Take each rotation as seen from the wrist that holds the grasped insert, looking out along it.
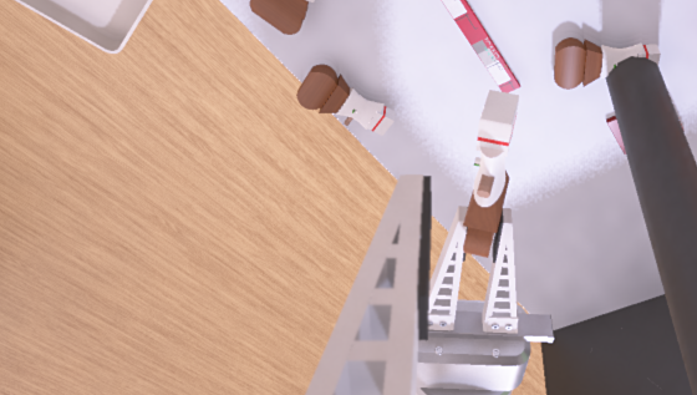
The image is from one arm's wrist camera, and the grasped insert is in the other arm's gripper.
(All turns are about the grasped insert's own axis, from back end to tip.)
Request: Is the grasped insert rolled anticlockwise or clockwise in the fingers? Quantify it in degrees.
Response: 13 degrees anticlockwise
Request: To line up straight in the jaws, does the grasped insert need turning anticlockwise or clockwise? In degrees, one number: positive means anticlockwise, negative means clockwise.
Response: -13
